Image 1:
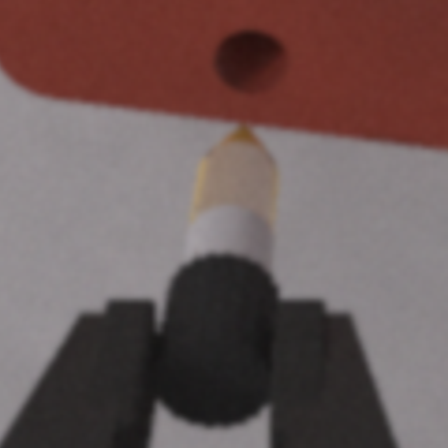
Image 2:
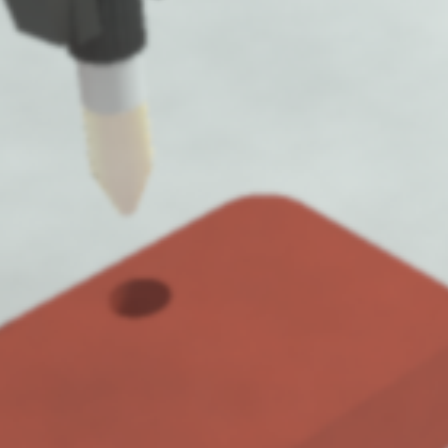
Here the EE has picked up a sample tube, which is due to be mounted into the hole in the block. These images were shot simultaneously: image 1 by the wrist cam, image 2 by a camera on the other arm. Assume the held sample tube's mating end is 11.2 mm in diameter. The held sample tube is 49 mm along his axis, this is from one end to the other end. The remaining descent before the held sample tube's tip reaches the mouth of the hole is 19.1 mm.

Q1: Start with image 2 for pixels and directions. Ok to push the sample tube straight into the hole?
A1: Yes. It's lined up and straight, so guide it straight in.
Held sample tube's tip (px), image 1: (243, 133)
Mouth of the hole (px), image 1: (251, 62)
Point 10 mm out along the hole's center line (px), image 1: (247, 97)
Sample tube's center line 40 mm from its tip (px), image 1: (220, 327)
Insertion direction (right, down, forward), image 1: [0.00, -0.45, 0.89]
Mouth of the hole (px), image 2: (139, 297)
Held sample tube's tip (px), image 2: (127, 212)
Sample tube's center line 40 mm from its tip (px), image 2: (103, 17)
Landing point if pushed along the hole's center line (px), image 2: (137, 296)
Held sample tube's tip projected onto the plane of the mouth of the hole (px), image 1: (251, 64)
